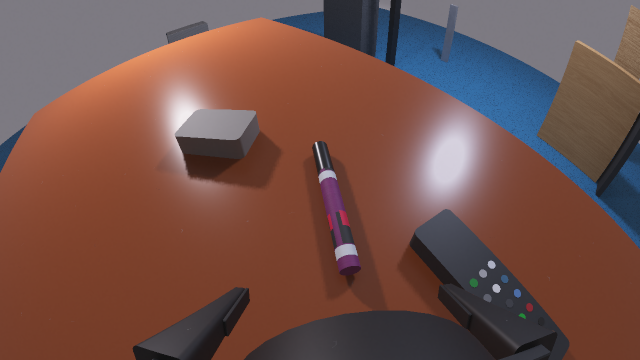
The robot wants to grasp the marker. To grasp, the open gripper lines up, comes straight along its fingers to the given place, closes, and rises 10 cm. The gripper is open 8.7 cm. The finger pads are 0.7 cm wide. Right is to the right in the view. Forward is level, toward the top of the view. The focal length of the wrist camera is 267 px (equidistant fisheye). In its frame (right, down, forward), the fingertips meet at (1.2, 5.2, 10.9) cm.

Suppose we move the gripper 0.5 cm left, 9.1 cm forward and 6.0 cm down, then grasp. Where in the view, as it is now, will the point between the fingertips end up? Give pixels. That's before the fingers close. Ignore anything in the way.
(329, 213)

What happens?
It's held firmly, and lifts cleanly.

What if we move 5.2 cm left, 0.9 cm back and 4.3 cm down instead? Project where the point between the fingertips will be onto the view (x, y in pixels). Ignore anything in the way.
(251, 331)

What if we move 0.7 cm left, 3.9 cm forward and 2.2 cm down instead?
(328, 245)

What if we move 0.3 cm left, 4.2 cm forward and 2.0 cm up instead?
(337, 197)

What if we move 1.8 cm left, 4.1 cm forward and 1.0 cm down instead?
(307, 232)

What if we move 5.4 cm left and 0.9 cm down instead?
(233, 300)

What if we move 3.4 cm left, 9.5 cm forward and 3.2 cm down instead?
(290, 187)

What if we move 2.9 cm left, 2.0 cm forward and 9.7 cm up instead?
(233, 52)
